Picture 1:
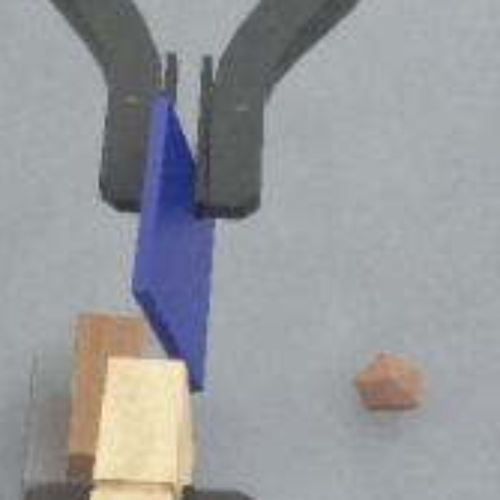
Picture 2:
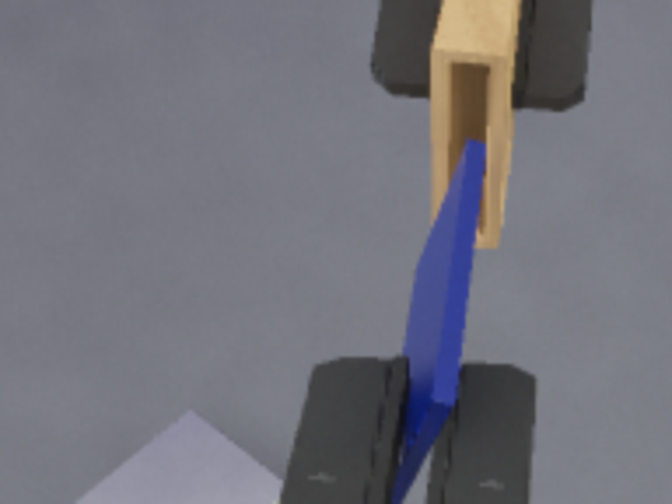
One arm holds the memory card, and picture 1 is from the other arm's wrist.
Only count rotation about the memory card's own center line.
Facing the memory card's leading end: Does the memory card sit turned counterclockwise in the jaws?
yes
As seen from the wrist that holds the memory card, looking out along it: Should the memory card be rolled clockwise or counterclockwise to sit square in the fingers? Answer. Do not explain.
counterclockwise
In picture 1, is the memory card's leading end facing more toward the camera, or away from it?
toward
